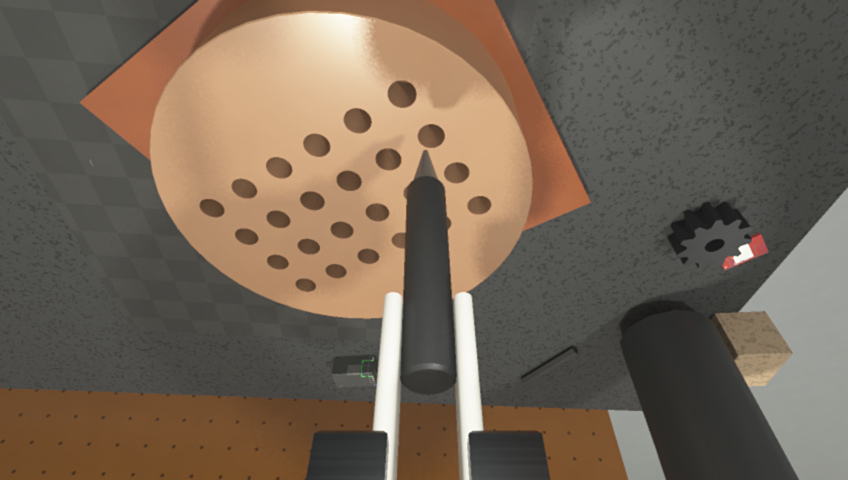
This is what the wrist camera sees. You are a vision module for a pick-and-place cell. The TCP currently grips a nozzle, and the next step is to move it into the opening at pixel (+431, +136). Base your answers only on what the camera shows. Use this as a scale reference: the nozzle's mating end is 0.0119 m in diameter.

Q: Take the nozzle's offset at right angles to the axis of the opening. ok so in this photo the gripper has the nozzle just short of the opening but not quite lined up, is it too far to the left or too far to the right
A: too far to the left

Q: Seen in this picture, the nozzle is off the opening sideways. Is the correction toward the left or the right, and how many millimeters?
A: Toward the right, 3 mm

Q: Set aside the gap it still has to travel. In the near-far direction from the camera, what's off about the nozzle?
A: It's too near the camera.

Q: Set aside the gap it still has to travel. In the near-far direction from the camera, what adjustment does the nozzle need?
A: Move it farther from the camera.
